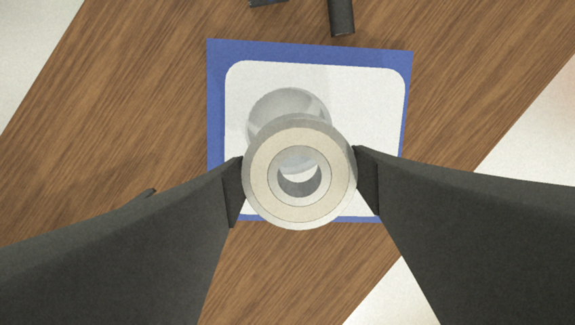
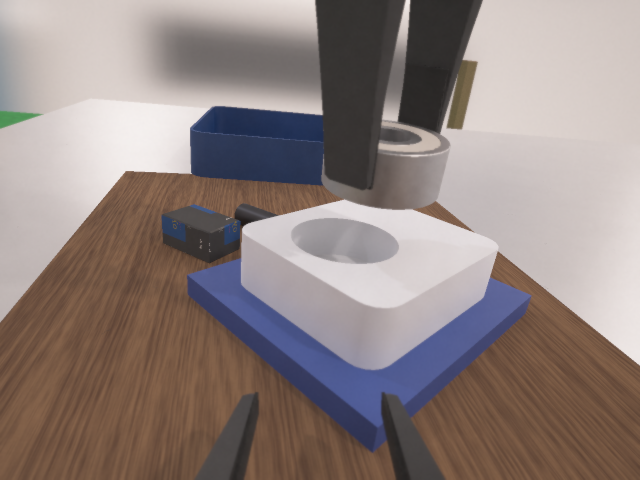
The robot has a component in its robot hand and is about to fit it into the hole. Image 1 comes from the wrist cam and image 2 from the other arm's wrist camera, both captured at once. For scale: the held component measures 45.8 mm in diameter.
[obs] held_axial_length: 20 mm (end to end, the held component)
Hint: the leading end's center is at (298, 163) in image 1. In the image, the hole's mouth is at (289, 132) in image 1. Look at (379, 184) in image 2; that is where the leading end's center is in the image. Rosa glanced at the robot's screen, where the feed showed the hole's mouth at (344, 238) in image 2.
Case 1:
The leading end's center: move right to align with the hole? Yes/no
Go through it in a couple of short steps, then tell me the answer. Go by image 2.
Leading end at (379, 184), hole at (344, 238)
Gap along the axis ≈ 27.4 mm
Pushed straight in, it lands at (369, 246)
Its miss has a component of 25.4 px right
Scale that way ≈ 2.36 px/mm
Offset = 25.4 / 2.36 = 10.8 mm
Answer: no

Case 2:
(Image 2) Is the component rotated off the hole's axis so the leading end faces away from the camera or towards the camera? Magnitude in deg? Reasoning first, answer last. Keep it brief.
If it were straight, the component would be seen about 74° from end-on
It's seen about 69° from end-on
Its back end leans 74 - 69 = 5° towards the camera, so its leading end points away from the camera
Answer: 5 degrees away

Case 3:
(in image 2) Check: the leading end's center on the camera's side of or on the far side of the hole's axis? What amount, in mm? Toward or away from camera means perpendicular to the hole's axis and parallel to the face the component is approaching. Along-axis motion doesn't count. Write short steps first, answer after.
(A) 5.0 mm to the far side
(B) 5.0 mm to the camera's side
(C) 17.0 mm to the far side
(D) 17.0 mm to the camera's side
Leading end at (379, 184), hole at (344, 238)
Gap along the axis ≈ 27.4 mm
Pushed straight in, it lands at (369, 246)
Its miss has a component of 4.8 px towards the camera
Scale that way ≈ 0.96 px/mm
Offset = 4.8 / 0.96 = 5.0 mm
Answer: B
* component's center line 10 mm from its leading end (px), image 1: (298, 170)
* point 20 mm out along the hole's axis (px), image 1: (292, 136)
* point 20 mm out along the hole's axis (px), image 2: (350, 194)
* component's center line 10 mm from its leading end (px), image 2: (383, 159)
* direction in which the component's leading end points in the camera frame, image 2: [-0.09, 0.86, 0.50]
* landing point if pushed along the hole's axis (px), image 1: (293, 153)

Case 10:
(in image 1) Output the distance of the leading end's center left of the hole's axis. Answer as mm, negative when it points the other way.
-1.9
